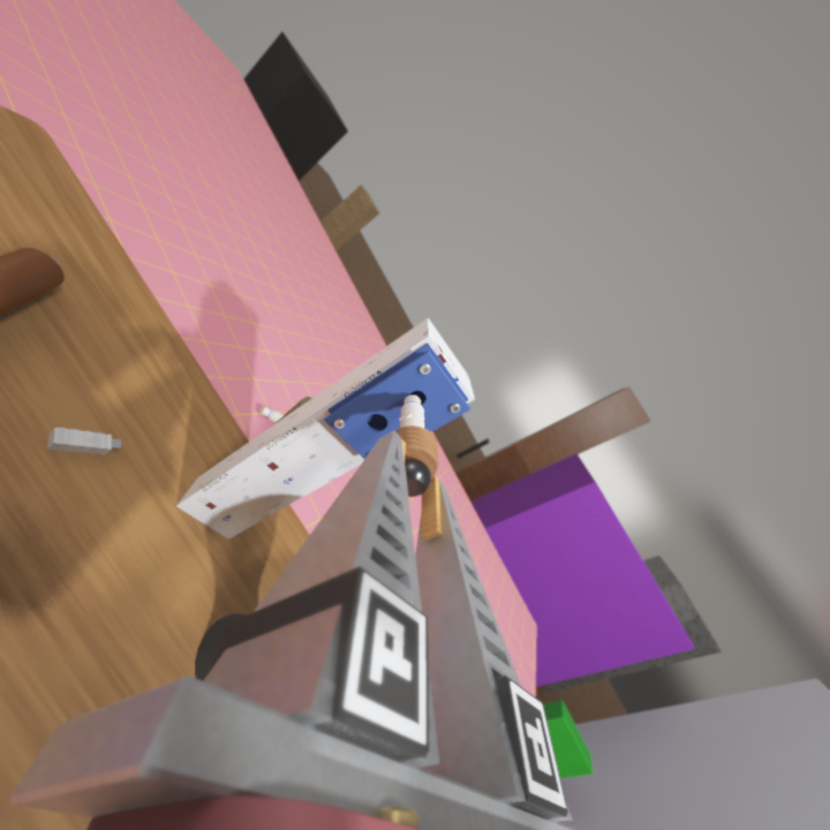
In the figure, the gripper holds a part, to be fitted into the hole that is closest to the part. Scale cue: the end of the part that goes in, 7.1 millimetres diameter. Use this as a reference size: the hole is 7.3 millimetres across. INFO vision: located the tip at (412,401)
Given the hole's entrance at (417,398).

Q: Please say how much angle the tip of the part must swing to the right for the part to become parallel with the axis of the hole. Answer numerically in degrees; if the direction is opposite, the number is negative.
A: 1
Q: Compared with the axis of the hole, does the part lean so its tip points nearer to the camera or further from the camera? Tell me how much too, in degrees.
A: 0°
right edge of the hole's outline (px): (425,398)
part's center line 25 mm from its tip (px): (412,435)
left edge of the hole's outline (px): (409,398)
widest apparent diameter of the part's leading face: 16 px
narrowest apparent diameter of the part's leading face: 14 px
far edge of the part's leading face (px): (412,408)
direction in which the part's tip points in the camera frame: [0.00, -0.55, 0.84]
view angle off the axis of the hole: 31°
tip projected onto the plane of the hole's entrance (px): (412,398)
